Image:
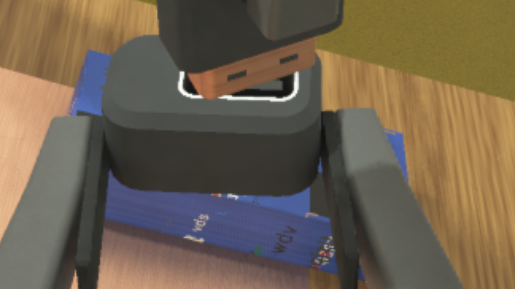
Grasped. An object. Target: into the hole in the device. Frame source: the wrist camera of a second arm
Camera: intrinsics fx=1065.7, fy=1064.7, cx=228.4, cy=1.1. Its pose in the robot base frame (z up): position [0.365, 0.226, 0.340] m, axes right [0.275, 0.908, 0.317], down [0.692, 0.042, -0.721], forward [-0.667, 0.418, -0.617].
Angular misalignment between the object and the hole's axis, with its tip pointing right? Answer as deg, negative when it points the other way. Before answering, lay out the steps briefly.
Tip at [252, 68]
10 mm back along its center line: [251, 11]
If it were straight, that would be at [251, 11]
The difference has a component of 0.0 px right
At about 7.8 px/mm, that's 0.0 / 7.8 = 0.0 mm
Its tail end leans asin(0.0 / 10) = 0° that way
Final answer: 0
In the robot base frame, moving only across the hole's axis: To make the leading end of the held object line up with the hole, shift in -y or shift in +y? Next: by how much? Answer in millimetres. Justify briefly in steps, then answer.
Move right ≈ -2.0 mm, along [0.27, 0.90, 0.34]
Move away from the camera ≈ 15.3 mm, along [-0.96, 0.29, -0.02]
y: -2.0 × 0.9 + 15.3 × 0.29 = 2.6 mm
Final answer: +y, 2.6 mm
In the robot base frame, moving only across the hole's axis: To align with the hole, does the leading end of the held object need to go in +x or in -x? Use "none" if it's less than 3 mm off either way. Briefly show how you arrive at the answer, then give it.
Move right ≈ -2.0 mm, along [0.27, 0.90, 0.34]
Move away from the camera ≈ 15.3 mm, along [-0.96, 0.29, -0.02]
x: -2.0 × 0.27 + 15.3 × -0.96 = -15.2 mm
Final answer: -x
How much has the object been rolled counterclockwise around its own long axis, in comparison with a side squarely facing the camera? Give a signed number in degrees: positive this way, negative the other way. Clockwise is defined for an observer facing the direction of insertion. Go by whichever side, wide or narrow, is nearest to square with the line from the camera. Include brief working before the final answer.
Across its tip, its midline runs from [193, 86] to [308, 50]
Square to the camera, that would run from [189, 68] to [315, 67]
So it's rolled about 24° counterclockwise
Final answer: +24
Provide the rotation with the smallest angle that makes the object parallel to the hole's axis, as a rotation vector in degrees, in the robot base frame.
[0, 0, 0]
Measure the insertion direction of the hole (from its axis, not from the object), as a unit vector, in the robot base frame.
[0.12, 0.32, -0.94]
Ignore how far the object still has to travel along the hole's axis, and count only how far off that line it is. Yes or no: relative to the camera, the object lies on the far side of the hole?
No
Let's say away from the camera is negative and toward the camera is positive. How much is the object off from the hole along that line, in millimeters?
+15.3 mm
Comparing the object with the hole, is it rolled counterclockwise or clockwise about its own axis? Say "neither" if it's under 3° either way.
counterclockwise
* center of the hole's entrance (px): [238, 80]
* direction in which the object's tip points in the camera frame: [0.02, 0.77, 0.64]
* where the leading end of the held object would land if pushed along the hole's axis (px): [253, 153]
